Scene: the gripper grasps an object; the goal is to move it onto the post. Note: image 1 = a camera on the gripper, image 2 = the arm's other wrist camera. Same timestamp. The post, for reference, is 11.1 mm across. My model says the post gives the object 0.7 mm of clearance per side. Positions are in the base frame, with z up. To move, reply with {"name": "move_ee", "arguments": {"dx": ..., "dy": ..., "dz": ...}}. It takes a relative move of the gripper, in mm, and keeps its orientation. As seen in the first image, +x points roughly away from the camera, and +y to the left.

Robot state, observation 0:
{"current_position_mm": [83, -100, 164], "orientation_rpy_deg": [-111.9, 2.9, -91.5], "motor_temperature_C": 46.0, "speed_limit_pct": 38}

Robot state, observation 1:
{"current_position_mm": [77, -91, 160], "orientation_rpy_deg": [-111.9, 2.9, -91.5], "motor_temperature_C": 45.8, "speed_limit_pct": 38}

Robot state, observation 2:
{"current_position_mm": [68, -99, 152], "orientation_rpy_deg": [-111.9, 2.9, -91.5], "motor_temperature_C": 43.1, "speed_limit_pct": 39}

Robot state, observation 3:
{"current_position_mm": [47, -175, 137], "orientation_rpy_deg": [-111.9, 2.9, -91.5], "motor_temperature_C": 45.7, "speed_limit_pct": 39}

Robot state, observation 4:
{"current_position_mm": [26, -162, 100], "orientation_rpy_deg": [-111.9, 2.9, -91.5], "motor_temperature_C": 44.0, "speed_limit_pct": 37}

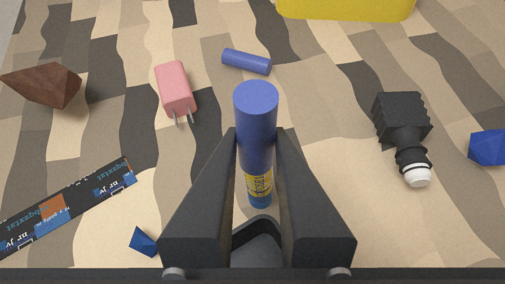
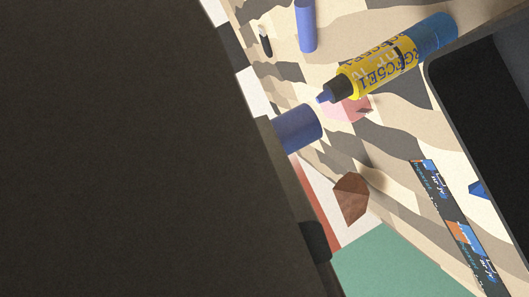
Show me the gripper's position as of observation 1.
[77, -91, 160]
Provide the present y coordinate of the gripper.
-162
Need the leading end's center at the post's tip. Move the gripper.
{"name": "move_ee", "arguments": {"dx": 13, "dy": 0, "dz": -9}}
